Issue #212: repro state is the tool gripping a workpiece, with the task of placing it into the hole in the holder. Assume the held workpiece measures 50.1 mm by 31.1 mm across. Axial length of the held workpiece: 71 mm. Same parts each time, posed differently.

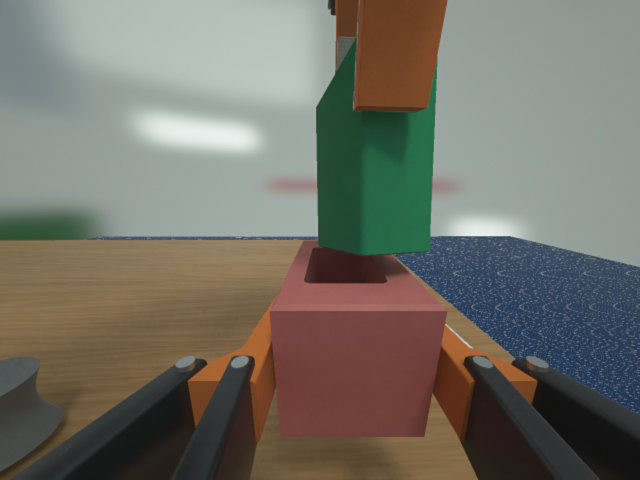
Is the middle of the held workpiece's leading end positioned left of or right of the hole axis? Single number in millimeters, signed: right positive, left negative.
10.6
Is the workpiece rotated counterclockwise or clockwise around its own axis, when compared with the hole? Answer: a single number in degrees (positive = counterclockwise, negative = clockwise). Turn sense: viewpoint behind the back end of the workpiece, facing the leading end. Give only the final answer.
21
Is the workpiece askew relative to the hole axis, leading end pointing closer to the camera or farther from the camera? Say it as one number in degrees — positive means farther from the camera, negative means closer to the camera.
-10
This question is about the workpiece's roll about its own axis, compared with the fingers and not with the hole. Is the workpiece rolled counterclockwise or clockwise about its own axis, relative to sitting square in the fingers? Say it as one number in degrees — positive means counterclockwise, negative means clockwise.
17
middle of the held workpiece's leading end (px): [364, 248]
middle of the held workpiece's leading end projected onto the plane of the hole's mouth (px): [364, 262]

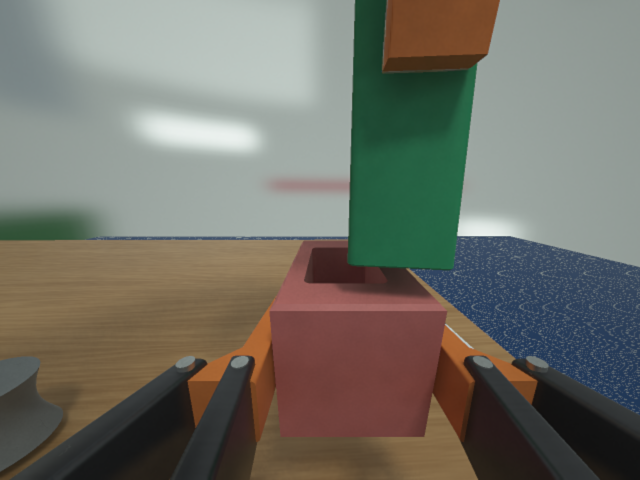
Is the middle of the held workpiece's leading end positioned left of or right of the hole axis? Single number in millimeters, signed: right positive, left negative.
20.4
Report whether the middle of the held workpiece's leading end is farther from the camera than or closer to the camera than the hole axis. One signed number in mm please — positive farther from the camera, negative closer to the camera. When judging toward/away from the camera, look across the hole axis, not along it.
-11.7
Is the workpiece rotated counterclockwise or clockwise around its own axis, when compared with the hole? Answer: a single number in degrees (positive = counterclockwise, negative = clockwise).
-9
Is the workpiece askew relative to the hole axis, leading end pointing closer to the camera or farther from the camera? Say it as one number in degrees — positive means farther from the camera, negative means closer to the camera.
-7
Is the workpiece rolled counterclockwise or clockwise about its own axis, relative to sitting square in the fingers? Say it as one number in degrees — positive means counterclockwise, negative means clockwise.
-5
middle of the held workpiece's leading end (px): [388, 253]
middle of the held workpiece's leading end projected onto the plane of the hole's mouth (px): [387, 272]

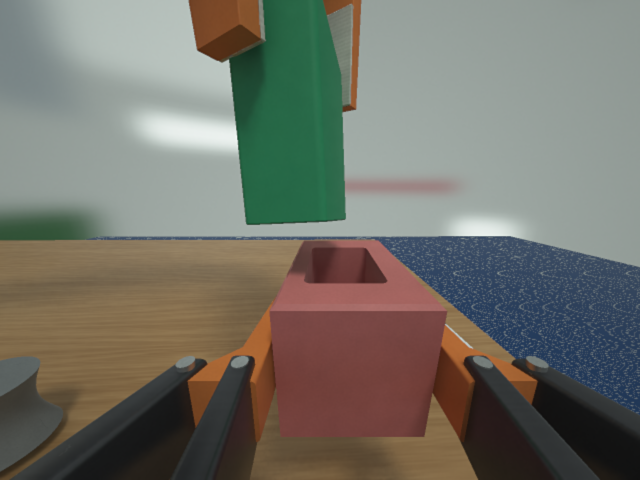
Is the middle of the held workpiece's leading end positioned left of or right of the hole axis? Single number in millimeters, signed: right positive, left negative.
-17.1
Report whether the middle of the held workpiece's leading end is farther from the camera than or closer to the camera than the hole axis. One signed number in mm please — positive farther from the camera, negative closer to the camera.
-0.1
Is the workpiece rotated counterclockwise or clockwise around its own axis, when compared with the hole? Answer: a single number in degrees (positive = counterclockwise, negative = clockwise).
-13
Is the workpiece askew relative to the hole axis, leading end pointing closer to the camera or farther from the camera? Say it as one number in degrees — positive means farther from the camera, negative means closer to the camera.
-8
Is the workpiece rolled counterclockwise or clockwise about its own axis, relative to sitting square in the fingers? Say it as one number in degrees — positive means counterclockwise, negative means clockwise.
19
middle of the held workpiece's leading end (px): [305, 222]
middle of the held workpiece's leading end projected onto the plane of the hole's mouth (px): [306, 261]

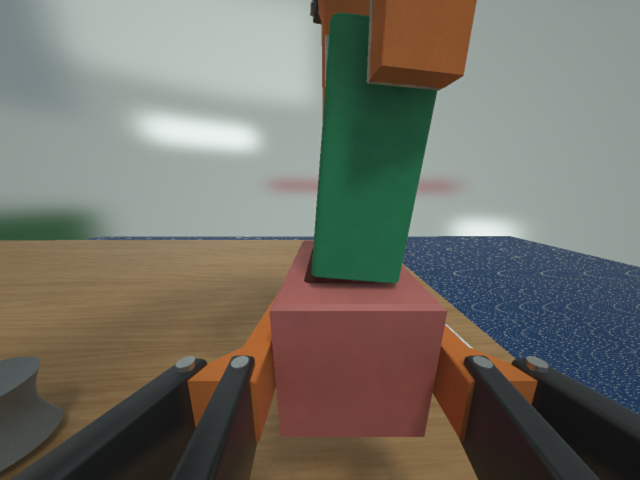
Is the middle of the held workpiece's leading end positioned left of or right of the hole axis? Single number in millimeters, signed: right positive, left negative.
3.1
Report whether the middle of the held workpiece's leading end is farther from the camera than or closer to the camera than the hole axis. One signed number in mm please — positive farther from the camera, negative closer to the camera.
-5.9
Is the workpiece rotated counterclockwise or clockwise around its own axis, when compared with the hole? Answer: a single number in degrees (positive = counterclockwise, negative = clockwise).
0
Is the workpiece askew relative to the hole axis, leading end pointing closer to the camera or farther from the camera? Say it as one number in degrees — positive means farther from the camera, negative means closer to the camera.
0
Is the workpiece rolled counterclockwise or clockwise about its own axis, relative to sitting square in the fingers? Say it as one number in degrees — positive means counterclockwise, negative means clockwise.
-11
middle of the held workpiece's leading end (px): [348, 258]
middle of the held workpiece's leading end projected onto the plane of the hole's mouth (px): [348, 265]

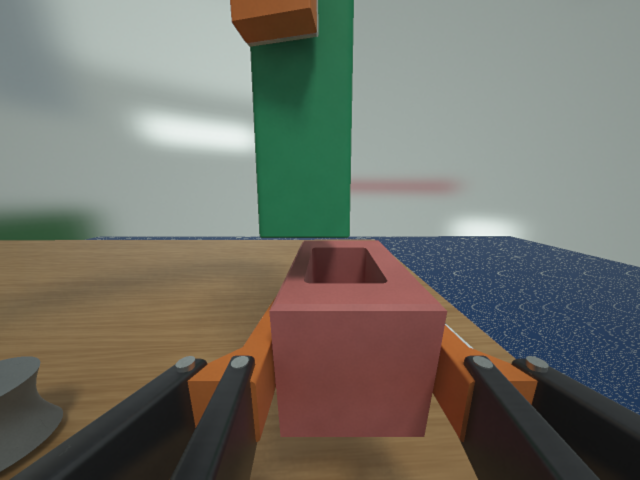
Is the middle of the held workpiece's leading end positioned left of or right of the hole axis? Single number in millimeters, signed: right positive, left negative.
-15.2
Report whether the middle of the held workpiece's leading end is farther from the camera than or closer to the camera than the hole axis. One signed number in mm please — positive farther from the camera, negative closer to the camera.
-4.1
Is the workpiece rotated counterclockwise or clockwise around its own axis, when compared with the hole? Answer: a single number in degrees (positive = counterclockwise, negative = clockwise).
1
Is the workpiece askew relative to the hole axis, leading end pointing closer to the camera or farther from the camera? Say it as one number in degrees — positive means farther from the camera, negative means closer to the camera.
-8
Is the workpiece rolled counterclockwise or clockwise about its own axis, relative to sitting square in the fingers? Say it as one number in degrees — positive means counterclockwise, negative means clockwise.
11
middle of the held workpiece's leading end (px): [309, 233]
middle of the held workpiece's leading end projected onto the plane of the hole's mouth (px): [310, 264]

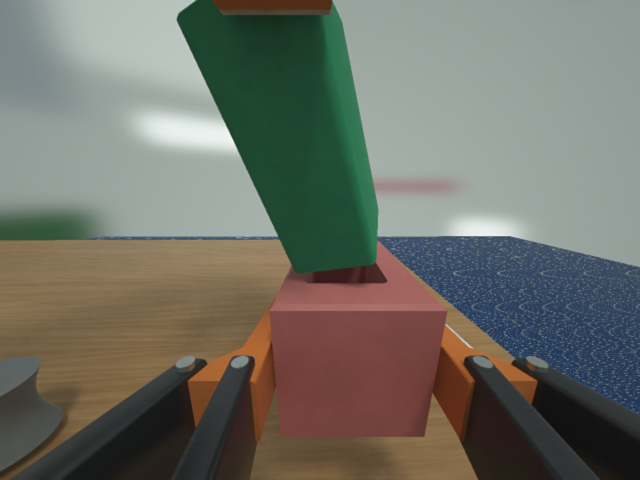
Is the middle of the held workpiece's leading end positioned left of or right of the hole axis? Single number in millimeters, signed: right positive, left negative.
0.2
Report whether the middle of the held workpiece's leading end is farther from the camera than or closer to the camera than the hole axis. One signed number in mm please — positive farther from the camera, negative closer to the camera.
-5.1
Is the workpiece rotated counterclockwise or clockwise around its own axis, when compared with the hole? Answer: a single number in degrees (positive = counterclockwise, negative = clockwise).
-15
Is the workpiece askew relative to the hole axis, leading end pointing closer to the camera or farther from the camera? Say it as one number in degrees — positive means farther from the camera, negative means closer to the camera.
15
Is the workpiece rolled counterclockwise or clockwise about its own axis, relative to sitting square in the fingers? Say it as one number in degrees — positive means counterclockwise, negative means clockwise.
-17
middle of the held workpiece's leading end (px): [342, 236]
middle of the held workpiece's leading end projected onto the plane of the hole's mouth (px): [342, 264]

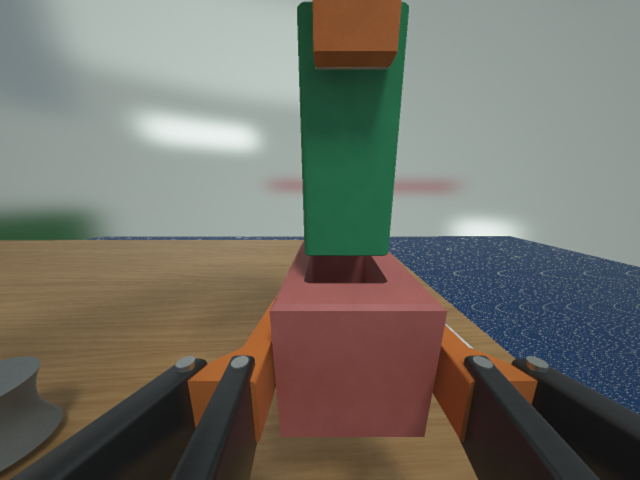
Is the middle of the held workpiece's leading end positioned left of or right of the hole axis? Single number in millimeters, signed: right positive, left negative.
0.0
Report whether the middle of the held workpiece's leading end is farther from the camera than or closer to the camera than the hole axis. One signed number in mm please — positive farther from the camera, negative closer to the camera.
0.0
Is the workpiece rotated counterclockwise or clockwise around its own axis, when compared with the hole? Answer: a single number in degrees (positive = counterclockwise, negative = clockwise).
0
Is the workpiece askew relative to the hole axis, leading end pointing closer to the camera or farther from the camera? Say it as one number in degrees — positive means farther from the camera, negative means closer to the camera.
0
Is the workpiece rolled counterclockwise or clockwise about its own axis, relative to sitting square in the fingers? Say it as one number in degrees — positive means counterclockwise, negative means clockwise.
0
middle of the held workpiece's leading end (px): [342, 240]
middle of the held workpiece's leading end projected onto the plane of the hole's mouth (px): [341, 261]

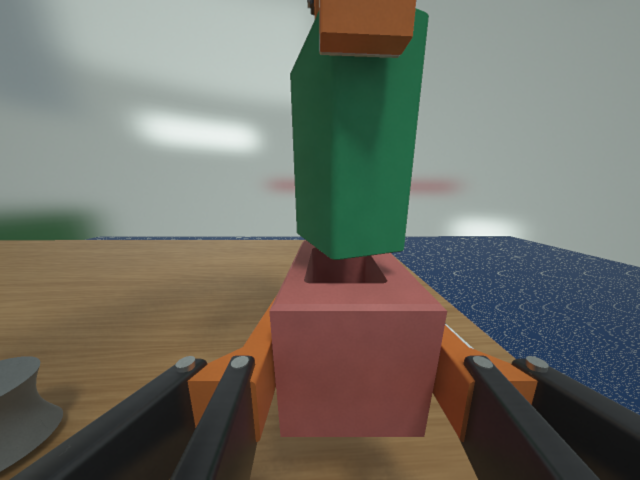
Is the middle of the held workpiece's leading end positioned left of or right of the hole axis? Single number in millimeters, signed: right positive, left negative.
-0.2
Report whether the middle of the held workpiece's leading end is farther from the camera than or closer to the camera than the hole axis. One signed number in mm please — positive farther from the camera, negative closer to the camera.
-2.6
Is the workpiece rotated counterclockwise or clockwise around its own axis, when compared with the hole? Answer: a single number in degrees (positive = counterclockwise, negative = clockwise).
22
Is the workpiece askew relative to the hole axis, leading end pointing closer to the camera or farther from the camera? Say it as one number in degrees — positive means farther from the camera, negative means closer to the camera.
0
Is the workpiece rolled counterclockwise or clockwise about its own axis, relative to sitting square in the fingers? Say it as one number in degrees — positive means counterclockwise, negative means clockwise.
18
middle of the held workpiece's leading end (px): [341, 240]
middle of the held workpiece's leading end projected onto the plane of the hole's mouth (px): [341, 263]
